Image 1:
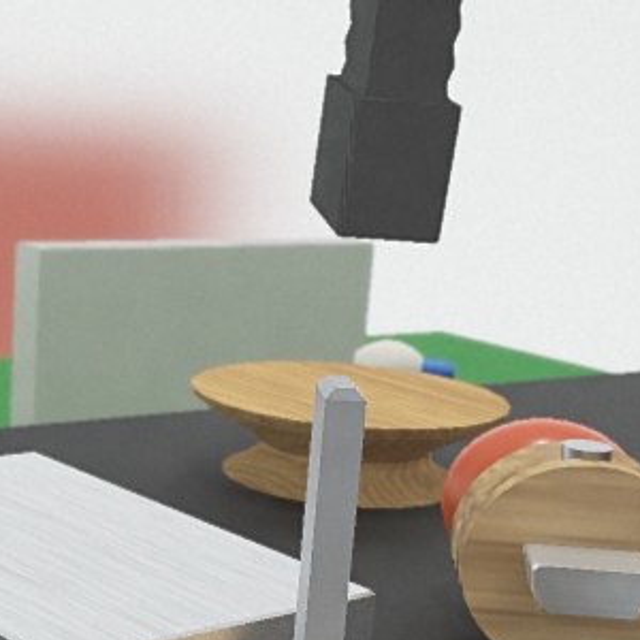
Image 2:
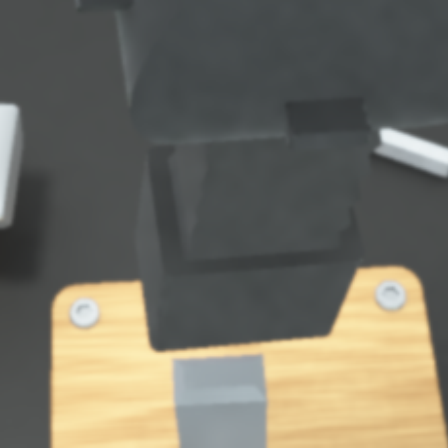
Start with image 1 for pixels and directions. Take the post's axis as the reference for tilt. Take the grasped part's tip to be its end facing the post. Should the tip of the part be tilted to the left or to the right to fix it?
The tip should be tilted to the right.
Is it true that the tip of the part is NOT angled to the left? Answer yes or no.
no
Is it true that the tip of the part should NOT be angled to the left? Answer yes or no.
yes
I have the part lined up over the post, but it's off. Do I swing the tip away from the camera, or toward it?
Toward the camera.
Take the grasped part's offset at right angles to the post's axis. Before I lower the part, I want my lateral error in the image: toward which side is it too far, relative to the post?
The right.
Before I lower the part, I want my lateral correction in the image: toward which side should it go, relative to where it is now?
The left.
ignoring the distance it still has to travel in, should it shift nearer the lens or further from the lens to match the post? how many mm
further from the lens, 1.6 mm
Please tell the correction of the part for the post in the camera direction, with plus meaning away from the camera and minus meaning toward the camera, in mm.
+1.6 mm
